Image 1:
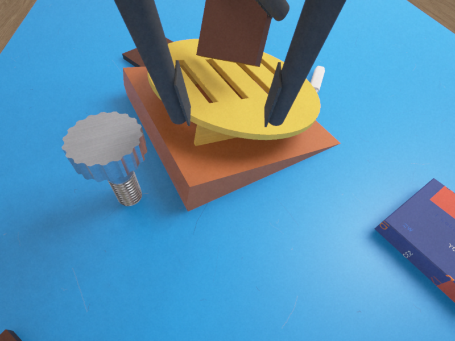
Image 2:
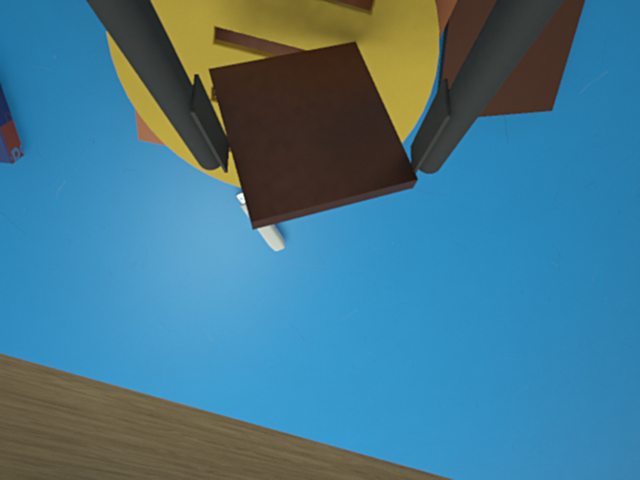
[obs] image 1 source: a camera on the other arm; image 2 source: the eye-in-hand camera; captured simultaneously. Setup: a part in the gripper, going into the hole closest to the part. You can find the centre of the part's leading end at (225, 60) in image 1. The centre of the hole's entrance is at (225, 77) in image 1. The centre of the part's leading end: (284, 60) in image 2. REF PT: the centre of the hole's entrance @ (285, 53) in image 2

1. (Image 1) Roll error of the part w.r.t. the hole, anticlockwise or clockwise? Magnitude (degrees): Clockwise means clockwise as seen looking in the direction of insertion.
anticlockwise, 13°
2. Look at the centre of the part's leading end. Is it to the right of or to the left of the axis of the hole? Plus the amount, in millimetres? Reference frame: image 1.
left, 2.6 mm
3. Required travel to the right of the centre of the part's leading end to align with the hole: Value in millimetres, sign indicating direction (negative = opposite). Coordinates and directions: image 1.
2.6
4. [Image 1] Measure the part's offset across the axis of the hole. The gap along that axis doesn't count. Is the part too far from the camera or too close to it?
Too close to the camera, by 2.0 mm.
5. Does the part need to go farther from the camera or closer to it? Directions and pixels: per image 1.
Farther from the camera, by 2.0 mm.
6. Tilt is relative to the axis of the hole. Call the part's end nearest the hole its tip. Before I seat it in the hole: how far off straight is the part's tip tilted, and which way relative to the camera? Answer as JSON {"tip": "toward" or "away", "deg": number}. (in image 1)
{"tip": "toward", "deg": 27}
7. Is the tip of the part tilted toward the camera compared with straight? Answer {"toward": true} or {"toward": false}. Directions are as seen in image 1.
{"toward": true}
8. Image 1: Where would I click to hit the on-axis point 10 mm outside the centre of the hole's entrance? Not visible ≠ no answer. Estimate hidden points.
(228, 64)
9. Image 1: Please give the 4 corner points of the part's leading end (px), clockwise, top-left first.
(196, 55), (254, 65), (259, 67), (201, 56)
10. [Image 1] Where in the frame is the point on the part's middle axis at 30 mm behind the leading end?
(235, 14)
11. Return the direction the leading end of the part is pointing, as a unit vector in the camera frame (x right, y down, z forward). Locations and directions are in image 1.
[-0.22, 0.92, 0.31]
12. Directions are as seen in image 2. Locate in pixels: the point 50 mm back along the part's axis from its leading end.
(324, 171)
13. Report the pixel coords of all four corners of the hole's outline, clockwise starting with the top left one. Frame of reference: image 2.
(213, 26), (355, 63), (350, 78), (213, 43)
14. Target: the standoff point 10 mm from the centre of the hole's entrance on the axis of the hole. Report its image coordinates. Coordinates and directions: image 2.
(283, 64)
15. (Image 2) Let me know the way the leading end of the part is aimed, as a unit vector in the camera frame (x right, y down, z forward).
[-0.30, -0.90, 0.33]
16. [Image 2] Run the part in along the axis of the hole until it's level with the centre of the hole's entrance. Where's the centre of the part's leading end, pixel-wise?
(286, 45)
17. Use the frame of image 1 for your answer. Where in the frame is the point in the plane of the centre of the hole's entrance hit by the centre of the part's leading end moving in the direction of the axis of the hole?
(221, 77)
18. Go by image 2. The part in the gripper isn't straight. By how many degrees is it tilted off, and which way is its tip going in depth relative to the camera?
17°, tip toward the camera
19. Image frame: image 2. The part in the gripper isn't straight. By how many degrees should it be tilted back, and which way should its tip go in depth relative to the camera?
17°, tip away from the camera
